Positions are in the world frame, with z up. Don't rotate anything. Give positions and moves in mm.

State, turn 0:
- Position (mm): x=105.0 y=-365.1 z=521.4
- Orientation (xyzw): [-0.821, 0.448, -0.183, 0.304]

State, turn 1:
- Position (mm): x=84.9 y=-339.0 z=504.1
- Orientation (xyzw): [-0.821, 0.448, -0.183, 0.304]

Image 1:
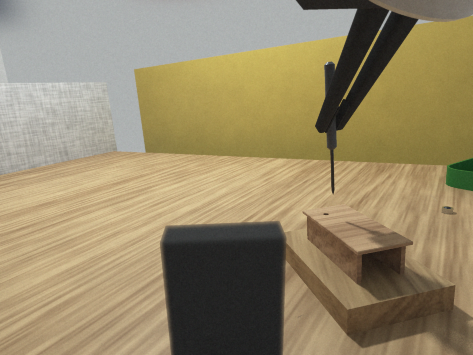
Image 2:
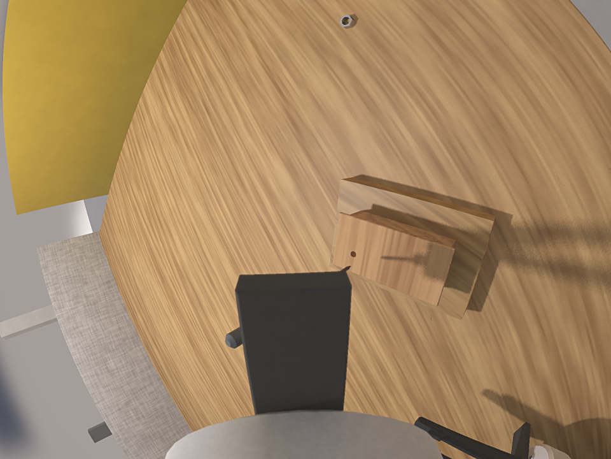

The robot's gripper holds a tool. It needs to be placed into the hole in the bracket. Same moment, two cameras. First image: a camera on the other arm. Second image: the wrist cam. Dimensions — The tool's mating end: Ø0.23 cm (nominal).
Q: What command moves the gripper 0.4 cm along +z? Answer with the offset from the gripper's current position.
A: x=0.0 y=0.0 z=4.0
